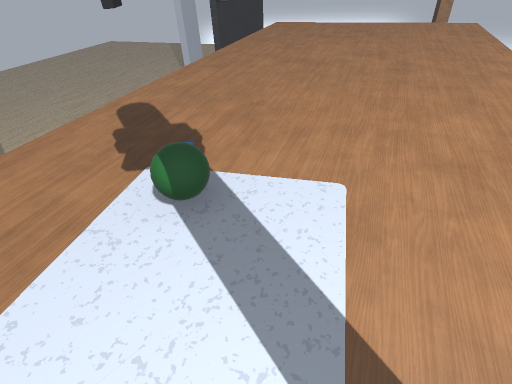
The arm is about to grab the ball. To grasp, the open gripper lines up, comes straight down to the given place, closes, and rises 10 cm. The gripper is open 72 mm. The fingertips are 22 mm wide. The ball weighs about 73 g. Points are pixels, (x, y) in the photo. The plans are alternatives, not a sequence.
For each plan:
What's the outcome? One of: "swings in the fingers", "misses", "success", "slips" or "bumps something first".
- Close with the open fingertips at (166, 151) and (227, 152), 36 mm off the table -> slips
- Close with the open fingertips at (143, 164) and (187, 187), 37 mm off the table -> success
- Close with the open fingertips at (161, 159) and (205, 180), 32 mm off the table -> success
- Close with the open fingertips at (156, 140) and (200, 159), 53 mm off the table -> slips
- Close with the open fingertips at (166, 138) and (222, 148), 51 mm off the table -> slips
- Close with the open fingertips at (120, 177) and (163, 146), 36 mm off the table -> misses
